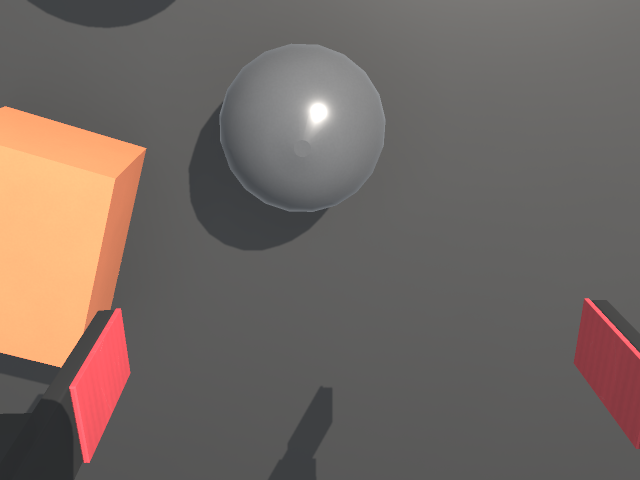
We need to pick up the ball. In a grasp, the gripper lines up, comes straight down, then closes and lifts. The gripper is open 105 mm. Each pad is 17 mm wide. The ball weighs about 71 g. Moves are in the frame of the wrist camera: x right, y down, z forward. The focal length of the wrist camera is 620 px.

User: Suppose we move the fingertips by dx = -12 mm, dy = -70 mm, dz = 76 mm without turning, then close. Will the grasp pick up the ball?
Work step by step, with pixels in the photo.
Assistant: Open fingertips: (159, 107) and (455, 102)
Their height above the table: 38 mm
Way in: clear.
The fingers overlap it by 23 mm from their tips.
Width at the pads: 57 mm
Once gripped, the pads press on it about 10° from head-on.
Weight: about 71 g
Center of mass: (302, 129), 10 mm horizontally from the middle of where it's gripped
The pads can hold that.
Answer: Yes.

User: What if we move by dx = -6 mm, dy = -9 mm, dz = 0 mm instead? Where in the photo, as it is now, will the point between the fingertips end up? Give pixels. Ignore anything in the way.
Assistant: (329, 299)
